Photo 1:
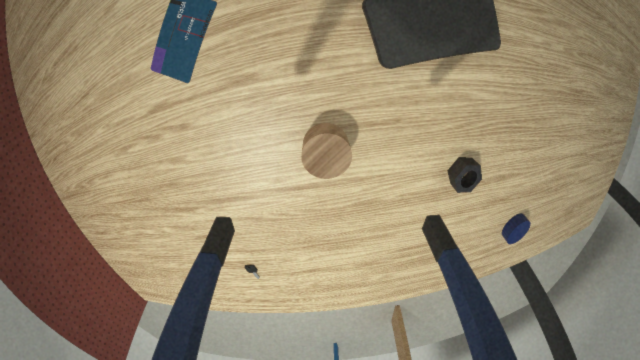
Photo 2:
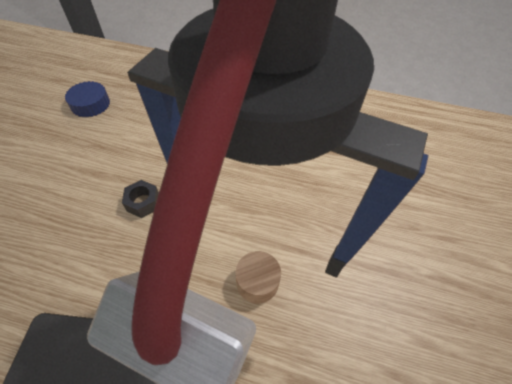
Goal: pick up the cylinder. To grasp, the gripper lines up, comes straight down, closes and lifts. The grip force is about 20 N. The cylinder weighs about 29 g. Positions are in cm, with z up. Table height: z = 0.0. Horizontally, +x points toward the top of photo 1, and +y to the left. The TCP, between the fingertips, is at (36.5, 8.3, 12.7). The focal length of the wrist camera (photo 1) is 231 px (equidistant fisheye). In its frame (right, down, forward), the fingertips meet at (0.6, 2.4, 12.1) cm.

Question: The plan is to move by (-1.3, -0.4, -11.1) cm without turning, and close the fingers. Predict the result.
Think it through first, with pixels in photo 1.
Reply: Open fingertips: (273, 154) and (382, 155)
Their height above the table: 1.7 cm
Way in: clear.
The fingers overlap it by 1.2 cm from their tips.
Width at the pads: 4.6 cm
Once gripped, the pads press on it head-on.
Weight: about 29 g
Center of mass: (326, 150), 0.3 cm horizontally from the middle of where it's gripped
The pads can hold that.
Answer: It's held firmly, and lifts cleanly.
